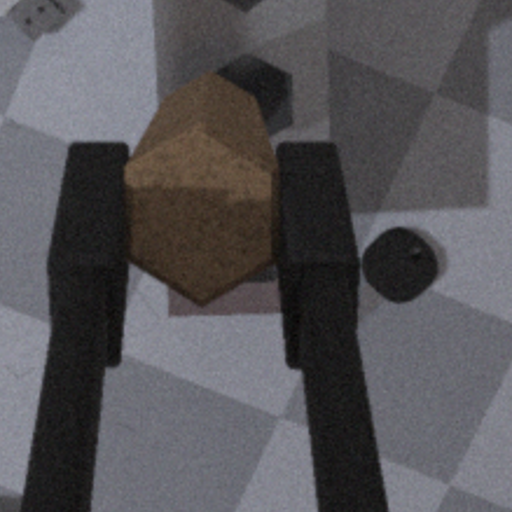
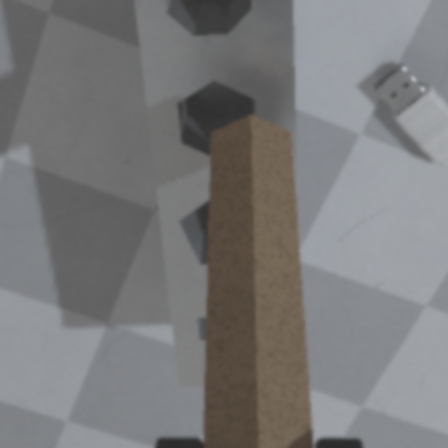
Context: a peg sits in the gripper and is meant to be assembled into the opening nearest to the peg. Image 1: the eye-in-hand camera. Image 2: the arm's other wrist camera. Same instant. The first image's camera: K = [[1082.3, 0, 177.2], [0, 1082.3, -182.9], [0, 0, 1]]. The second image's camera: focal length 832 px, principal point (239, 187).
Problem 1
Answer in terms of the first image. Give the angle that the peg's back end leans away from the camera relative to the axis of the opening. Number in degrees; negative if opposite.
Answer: -17.6
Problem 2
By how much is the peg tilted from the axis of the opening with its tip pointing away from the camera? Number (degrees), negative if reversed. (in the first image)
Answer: 17.6
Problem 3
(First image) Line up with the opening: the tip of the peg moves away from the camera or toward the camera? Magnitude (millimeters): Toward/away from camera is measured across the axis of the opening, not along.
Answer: Away, 1.1 mm
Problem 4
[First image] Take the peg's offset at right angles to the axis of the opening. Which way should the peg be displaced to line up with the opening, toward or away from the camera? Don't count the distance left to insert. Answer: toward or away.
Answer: away
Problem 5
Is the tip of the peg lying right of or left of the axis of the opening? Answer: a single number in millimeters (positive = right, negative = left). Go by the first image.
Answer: -9.6
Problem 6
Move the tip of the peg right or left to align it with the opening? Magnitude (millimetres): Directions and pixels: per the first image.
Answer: Right, 9.6 mm
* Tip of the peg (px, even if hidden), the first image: (209, 123)
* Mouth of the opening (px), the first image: (248, 100)
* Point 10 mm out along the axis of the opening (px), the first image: (250, 117)
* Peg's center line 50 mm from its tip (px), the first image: (207, 154)
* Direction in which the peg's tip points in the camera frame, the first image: [0.04, 0.16, 0.99]
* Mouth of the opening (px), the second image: (217, 121)
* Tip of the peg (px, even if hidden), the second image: (250, 145)
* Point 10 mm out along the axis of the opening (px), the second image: (215, 136)
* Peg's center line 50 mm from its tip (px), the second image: (254, 296)
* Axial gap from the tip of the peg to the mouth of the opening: 14.9 mm
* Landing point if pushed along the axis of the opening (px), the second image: (250, 123)
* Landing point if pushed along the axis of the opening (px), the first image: (209, 98)
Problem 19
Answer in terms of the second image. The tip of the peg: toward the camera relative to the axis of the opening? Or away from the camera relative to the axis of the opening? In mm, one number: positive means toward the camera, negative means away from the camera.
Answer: -0.1
